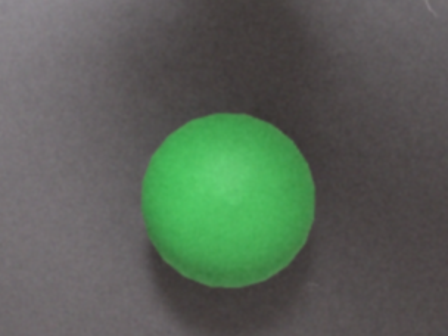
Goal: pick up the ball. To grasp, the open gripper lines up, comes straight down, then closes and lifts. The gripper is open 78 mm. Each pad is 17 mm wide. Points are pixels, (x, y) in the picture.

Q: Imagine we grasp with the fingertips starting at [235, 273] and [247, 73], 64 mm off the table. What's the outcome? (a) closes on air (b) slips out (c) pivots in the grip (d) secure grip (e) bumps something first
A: b
